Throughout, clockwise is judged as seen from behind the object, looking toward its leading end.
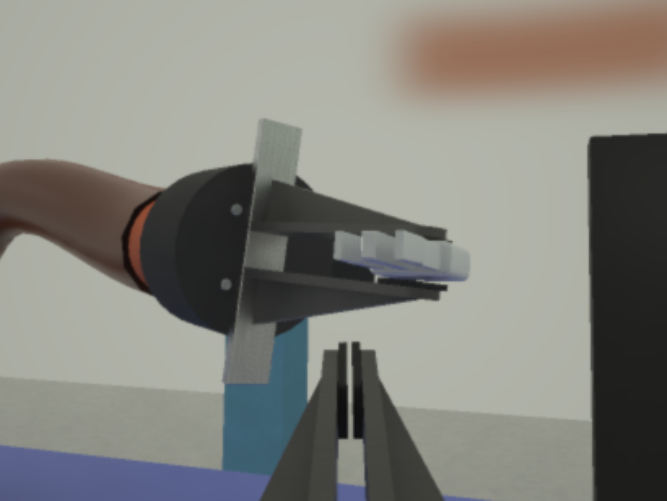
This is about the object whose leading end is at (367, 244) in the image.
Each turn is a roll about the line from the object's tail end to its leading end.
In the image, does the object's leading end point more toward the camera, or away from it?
Toward
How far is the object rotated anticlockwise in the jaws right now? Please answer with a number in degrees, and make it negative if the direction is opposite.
-5
